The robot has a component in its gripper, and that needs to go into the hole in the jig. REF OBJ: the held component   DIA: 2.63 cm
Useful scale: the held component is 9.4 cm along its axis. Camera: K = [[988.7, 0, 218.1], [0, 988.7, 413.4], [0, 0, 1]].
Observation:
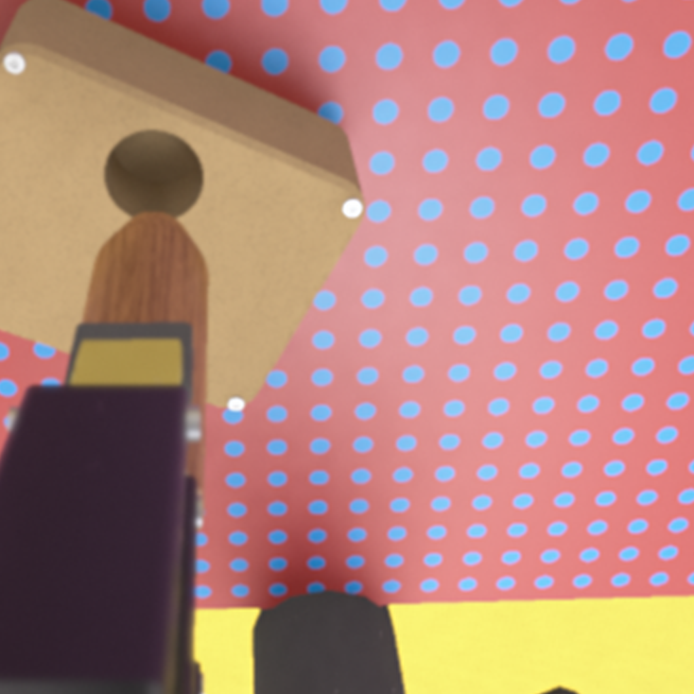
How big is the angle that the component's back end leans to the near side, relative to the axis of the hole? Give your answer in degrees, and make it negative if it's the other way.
+2
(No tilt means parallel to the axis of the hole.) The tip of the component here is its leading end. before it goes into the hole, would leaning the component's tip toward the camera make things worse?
no
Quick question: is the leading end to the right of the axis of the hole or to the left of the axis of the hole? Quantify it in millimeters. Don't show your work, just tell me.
Right, 2.0 mm
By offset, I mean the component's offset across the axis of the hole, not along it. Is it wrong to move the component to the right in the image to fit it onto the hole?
Yes
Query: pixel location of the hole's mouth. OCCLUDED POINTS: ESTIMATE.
(153, 177)
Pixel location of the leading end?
(154, 245)
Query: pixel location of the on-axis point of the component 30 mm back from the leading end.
(147, 309)
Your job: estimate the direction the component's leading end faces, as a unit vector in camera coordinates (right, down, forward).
[0.00, -0.60, 0.80]
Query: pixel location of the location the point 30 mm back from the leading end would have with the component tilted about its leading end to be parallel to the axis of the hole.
(147, 313)
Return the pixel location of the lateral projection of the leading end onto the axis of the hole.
(146, 246)
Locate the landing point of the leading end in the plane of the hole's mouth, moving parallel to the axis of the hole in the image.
(161, 176)
